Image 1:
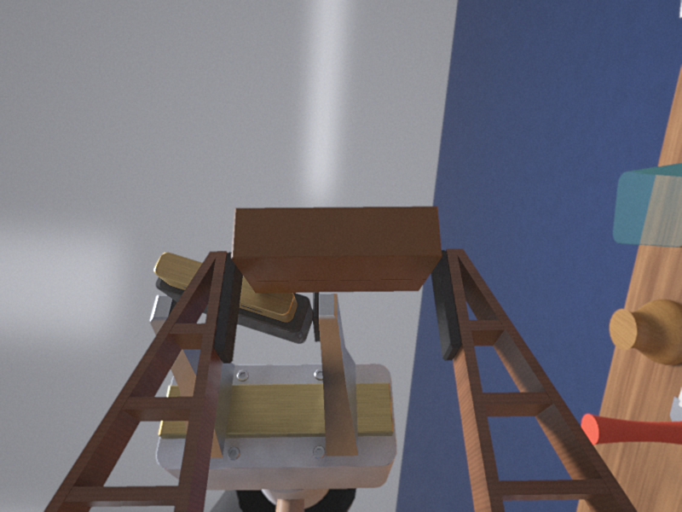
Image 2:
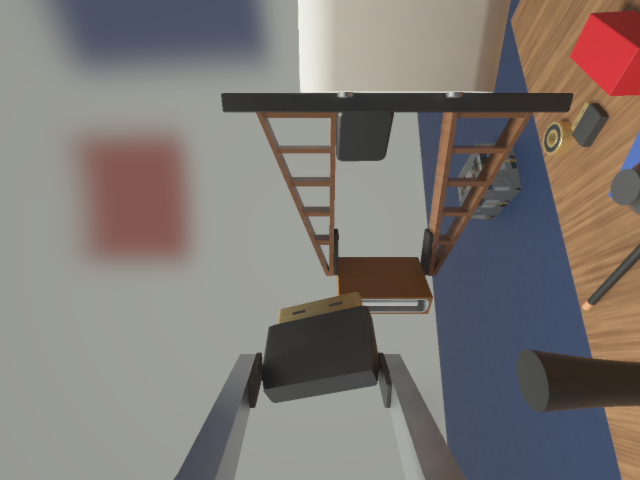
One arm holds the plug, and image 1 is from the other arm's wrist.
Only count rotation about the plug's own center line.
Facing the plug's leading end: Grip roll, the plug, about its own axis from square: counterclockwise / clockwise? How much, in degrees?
clockwise, 18 deg
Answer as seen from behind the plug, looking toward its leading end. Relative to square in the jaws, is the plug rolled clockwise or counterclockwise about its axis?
counterclockwise
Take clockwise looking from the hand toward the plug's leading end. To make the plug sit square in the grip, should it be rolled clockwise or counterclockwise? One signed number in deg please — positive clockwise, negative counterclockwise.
18
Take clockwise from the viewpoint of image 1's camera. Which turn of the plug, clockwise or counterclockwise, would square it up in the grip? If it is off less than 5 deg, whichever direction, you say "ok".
counterclockwise
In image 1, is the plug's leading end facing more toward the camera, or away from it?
toward
